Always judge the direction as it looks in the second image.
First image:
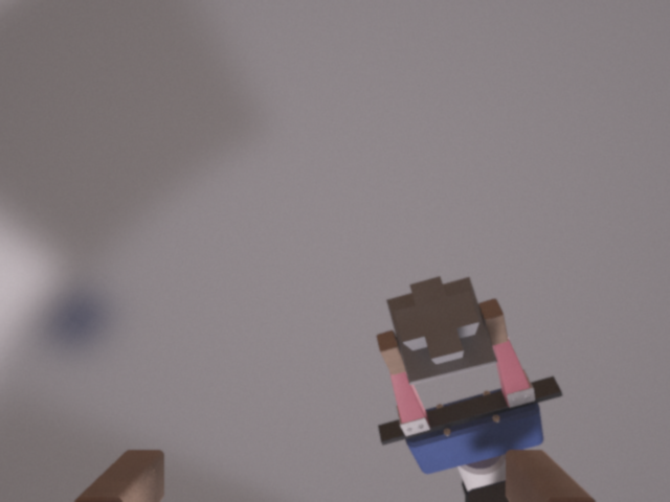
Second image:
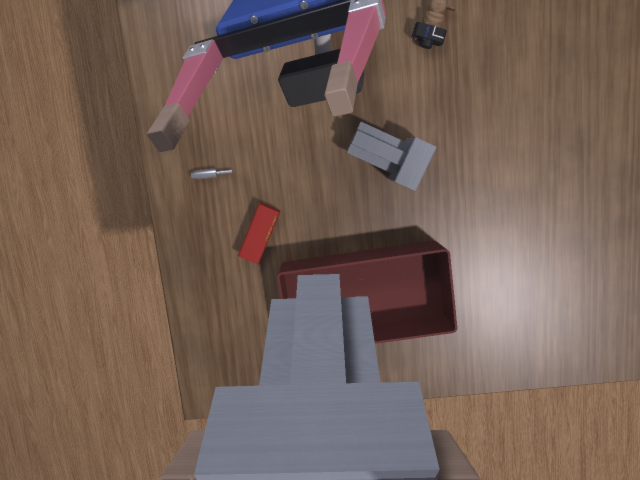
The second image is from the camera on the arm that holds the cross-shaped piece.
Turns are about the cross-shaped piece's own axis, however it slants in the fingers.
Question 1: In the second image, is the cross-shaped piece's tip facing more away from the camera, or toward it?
Away
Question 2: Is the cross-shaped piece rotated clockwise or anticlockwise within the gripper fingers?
Anticlockwise
